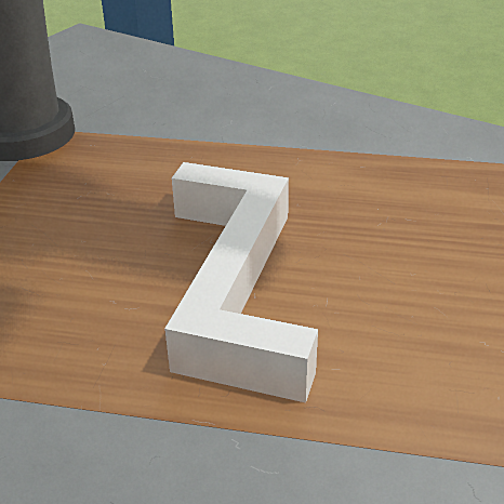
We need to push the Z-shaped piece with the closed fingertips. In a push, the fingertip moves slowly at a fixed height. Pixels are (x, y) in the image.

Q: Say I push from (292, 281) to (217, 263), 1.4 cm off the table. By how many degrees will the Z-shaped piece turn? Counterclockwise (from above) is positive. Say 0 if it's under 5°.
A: 0
